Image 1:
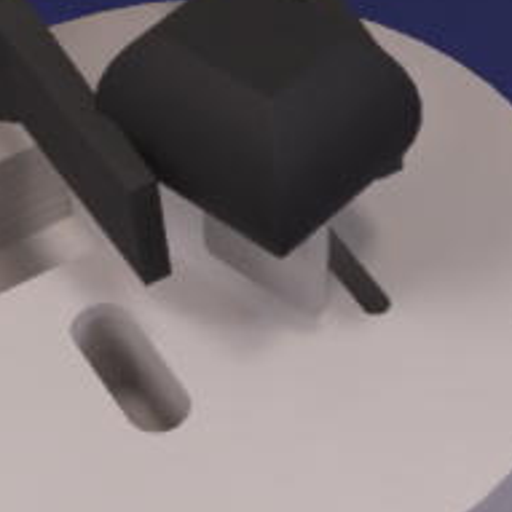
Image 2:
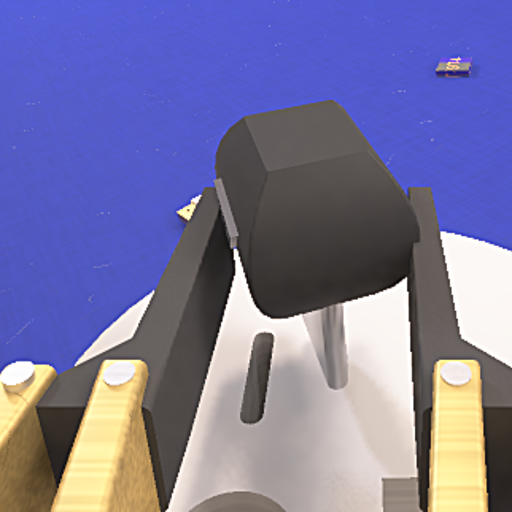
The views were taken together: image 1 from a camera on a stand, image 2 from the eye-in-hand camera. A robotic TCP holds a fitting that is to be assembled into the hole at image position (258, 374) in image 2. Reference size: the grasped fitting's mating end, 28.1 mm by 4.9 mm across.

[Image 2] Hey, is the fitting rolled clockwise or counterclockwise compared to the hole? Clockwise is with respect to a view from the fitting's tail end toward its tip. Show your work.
Across its tip, its midline runs from [314, 350] to [333, 344]
Matched to the hole, that would run from [314, 348] to [334, 347]
So it's rolled about 18° counterclockwise
Answer: Counterclockwise
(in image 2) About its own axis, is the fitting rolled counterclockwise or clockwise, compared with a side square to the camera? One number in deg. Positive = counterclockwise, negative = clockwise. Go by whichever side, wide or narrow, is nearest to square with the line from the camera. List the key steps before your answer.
Across its tip, its midline runs from [314, 350] to [333, 344]
Square to the camera, that would run from [314, 348] to [334, 346]
So it's rolled about 12° counterclockwise
Answer: 12
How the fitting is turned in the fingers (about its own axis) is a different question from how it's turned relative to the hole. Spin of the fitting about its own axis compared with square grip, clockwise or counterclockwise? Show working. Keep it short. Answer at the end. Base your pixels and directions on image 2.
Across its tip, its midline runs from [314, 350] to [333, 344]
Square in the fingers, that would run from [314, 347] to [334, 347]
So it's rolled about 20° counterclockwise
Answer: Counterclockwise
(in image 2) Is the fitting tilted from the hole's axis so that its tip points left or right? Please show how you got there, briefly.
Tip at [324, 347]
50 mm back along its center line: [306, 166]
If it were straight, that would be at [316, 166]
The difference has a component of 10.2 px left
At about 4.83 px/mm, that's 10.2 / 4.83 = 2.1 mm
Its tail end leans asin(2.1 / 50) = 2° that way, so its tip points right
Answer: Right
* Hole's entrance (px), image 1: [342, 262]
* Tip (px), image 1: [266, 276]
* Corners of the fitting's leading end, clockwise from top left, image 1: [202, 249], [220, 234], [330, 305], [312, 320]
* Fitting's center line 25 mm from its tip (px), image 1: [260, 177]
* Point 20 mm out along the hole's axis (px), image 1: [337, 187]
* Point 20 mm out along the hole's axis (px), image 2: [252, 309]
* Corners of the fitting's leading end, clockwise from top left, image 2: [301, 314], [319, 309], [350, 385], [330, 391]
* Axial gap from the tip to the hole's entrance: 7.3 mm
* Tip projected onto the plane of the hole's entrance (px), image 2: [325, 370]
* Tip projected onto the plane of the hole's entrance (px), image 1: [269, 303]
